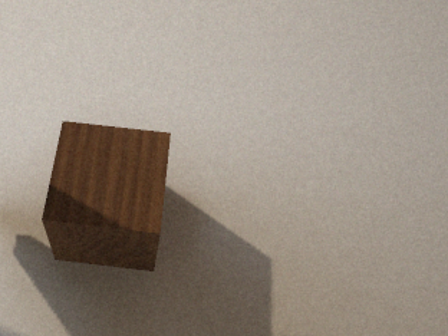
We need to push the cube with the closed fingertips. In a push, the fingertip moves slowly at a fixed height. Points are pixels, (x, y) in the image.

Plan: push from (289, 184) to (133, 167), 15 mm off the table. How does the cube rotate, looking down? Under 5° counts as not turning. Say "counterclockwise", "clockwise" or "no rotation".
counterclockwise
